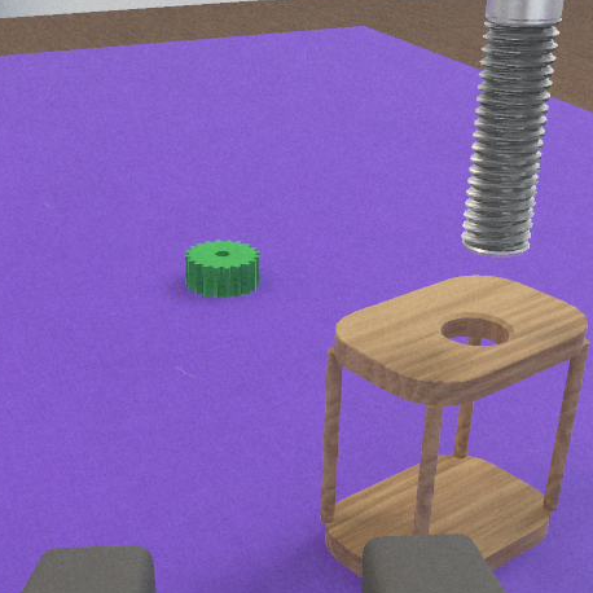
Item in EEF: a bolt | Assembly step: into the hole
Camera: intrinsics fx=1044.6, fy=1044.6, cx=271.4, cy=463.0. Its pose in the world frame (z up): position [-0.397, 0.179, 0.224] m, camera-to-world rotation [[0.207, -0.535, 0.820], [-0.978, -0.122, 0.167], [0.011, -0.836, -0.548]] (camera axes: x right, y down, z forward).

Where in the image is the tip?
(494,246)
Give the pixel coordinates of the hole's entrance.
(475,328)
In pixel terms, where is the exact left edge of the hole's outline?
(441,325)
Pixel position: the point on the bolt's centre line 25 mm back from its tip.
(505,160)
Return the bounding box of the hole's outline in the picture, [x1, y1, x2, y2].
[441, 314, 509, 344]
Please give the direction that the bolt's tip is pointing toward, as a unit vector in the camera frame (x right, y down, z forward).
[-0.01, 0.86, 0.52]
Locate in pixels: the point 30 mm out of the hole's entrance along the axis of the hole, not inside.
(487,236)
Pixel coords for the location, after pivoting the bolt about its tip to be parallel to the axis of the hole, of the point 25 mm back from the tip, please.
(506,161)
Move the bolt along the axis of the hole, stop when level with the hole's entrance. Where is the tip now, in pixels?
(482,334)
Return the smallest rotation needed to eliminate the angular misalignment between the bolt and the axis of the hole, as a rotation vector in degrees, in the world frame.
[1, -2, 0]
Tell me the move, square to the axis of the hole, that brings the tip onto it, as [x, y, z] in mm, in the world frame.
[3.9, 2.5, 0.0]
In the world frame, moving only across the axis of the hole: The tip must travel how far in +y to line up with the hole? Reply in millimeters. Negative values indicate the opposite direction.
2.5
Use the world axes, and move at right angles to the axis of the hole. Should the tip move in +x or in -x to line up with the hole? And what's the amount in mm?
+x, 3.9 mm
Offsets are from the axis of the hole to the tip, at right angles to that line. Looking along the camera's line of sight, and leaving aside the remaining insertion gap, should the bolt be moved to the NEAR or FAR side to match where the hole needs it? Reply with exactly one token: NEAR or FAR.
FAR
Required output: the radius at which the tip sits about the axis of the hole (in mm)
4.6 mm
